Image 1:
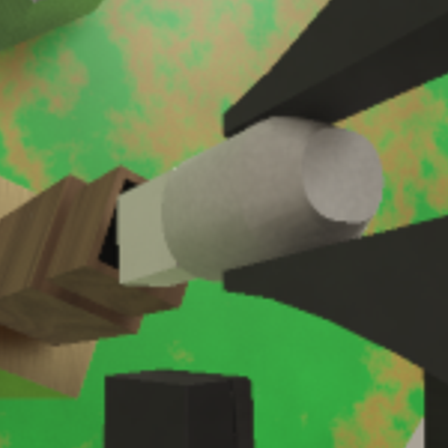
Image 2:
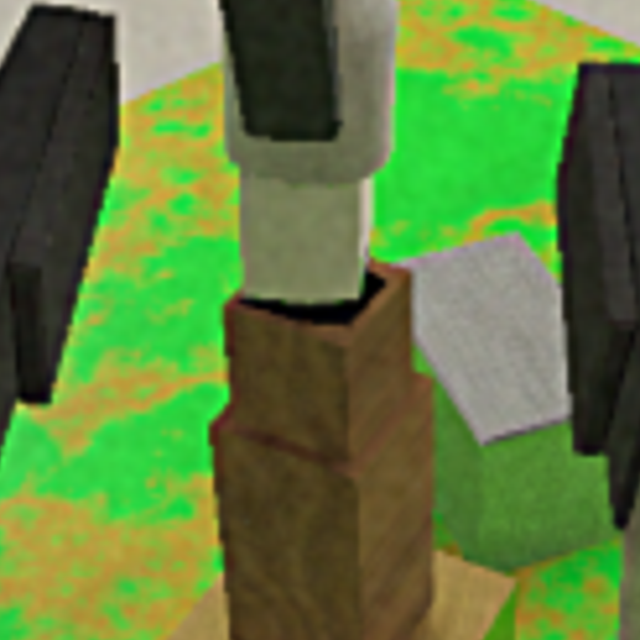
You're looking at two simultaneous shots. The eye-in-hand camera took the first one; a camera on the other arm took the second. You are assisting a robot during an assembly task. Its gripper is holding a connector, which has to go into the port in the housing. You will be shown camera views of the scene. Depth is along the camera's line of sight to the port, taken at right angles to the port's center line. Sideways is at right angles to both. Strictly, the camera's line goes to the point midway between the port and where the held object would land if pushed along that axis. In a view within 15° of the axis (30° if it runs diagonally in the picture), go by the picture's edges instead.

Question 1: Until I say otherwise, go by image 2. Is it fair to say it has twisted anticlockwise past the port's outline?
Yes

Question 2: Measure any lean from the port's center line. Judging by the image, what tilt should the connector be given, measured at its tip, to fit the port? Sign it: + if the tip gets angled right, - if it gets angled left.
3°

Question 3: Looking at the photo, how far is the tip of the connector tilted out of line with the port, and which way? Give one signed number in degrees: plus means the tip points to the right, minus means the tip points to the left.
-3°

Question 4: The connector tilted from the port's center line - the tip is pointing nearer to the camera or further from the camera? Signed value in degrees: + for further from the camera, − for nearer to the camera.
-1

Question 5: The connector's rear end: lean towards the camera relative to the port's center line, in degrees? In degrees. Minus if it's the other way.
-1

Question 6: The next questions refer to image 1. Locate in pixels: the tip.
(157, 243)

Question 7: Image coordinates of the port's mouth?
(150, 237)

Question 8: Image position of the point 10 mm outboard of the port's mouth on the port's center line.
(184, 224)

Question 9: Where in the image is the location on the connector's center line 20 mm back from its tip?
(240, 213)

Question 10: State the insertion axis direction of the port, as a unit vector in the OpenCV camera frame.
[-0.39, 0.01, 0.92]

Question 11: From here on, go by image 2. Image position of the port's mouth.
(317, 287)

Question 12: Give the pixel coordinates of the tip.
(308, 271)

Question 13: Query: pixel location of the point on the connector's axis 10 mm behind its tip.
(308, 194)

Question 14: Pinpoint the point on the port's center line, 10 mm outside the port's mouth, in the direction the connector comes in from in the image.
(314, 213)

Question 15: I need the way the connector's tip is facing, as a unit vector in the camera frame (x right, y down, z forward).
[-0.03, 0.83, 0.56]

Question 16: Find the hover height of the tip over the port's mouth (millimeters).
3.3

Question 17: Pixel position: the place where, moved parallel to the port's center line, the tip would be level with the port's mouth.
(309, 295)

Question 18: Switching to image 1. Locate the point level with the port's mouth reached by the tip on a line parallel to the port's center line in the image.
(146, 247)

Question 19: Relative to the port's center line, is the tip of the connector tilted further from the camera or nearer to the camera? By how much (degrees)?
3 degrees nearer

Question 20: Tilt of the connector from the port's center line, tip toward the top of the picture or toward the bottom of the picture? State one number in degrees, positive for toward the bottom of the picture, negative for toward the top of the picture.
0
